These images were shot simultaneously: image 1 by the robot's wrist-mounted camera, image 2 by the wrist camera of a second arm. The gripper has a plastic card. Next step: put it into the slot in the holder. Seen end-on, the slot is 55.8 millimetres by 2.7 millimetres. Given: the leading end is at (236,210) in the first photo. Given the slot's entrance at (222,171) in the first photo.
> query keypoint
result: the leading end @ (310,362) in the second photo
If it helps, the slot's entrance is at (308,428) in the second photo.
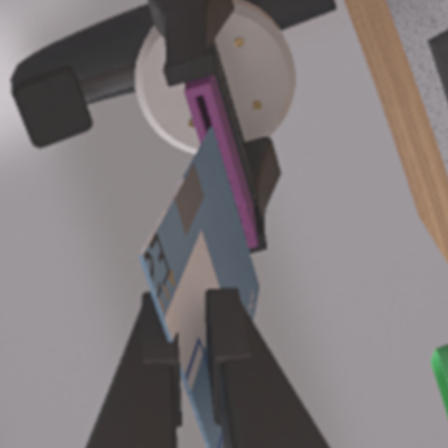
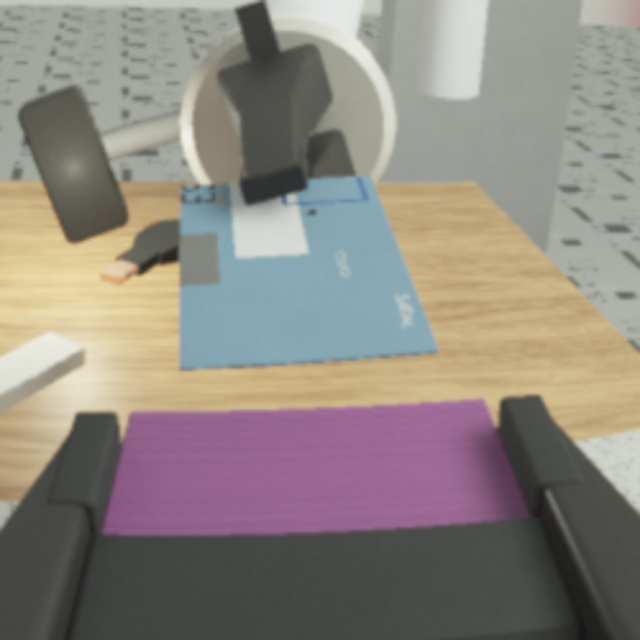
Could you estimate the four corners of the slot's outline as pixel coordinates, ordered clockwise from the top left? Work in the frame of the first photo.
(195,97), (203,95), (247,240), (239,242)
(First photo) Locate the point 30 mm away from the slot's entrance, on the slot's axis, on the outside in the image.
(223,207)
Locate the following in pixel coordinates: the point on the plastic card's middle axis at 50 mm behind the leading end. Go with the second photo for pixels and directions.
(288,244)
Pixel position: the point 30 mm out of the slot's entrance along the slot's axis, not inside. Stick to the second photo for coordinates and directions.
(302,349)
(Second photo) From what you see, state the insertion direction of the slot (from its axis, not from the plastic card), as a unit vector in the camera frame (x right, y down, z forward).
[0.00, 0.25, -0.97]
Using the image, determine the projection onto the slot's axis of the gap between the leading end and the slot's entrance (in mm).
30.7 mm
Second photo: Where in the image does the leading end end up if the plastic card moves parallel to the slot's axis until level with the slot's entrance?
(318,444)
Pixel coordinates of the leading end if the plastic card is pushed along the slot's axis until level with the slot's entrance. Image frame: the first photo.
(233,173)
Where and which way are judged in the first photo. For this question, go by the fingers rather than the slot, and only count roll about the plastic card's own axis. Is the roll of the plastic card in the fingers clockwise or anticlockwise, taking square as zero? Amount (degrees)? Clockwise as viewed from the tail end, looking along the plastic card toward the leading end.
anticlockwise, 15 degrees
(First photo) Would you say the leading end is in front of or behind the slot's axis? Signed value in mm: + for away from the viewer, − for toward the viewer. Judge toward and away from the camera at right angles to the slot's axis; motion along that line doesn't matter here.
0.8
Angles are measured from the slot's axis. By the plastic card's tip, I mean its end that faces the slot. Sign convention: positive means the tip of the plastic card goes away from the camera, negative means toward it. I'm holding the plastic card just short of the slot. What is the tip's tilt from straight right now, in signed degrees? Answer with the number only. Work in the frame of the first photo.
2
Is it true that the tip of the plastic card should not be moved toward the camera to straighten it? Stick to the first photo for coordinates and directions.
No
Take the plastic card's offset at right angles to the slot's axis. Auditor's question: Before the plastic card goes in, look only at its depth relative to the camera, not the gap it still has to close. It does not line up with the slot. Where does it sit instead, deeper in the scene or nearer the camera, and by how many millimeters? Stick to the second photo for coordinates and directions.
Deeper in the scene, 3.5 mm
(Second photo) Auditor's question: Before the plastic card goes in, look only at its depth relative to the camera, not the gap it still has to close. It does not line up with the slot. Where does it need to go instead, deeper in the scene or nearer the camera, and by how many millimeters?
Nearer the camera, 3.5 mm
